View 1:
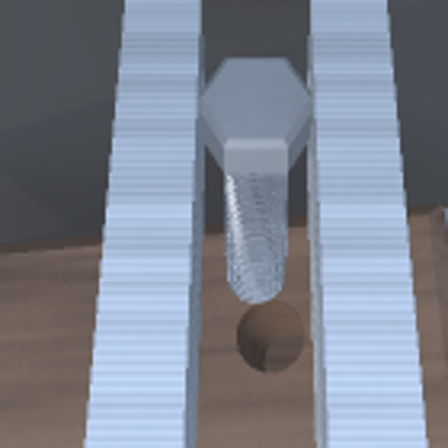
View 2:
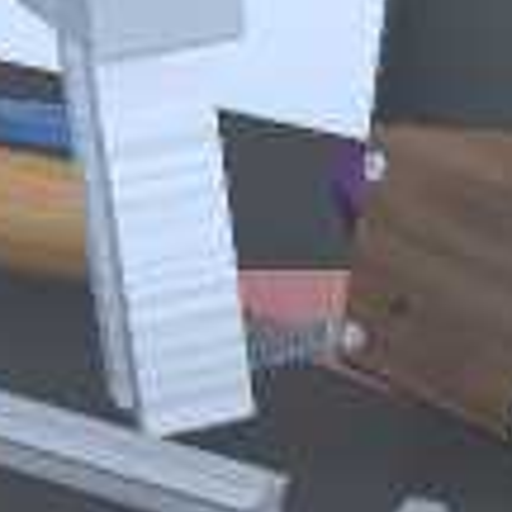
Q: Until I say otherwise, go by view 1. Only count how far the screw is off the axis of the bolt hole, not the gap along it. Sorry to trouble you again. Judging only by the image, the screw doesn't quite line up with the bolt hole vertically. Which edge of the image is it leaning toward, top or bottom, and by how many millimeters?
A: Top, 2.8 mm

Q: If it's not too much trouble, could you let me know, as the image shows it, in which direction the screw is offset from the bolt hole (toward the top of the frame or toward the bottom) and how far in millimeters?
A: Toward the top of the frame, 2.8 mm

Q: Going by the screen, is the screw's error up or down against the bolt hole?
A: The error is up on the screen.

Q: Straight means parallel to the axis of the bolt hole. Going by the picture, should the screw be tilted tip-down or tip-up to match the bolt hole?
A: tip-up

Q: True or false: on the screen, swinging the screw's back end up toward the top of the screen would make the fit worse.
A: True

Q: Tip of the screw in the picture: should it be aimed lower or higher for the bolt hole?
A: higher

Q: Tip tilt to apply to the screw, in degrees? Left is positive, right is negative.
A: -9°
